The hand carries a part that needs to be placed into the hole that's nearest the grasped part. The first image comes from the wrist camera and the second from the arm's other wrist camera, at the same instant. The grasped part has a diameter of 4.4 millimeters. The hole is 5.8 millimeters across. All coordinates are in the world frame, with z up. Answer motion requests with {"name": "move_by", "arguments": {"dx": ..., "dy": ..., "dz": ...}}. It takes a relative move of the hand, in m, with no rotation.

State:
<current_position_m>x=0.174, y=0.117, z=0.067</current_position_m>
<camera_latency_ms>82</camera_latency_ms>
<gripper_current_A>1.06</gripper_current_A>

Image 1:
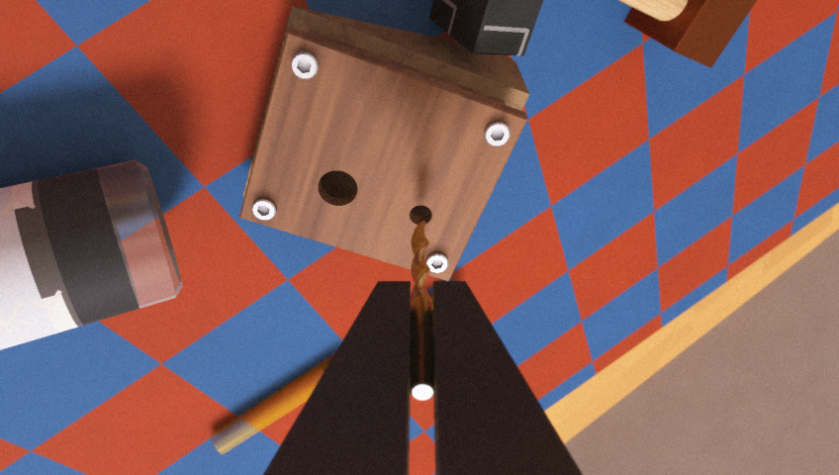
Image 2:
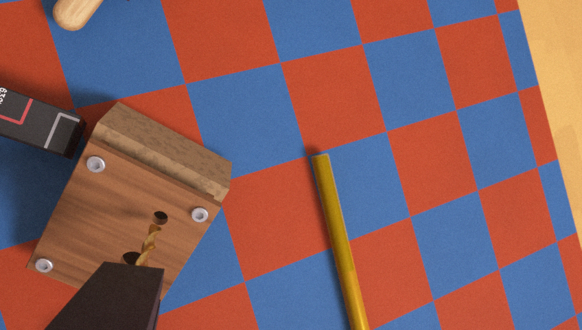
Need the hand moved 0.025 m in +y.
{"name": "move_by", "arguments": {"dx": 0.000, "dy": 0.025, "dz": 0.000}}
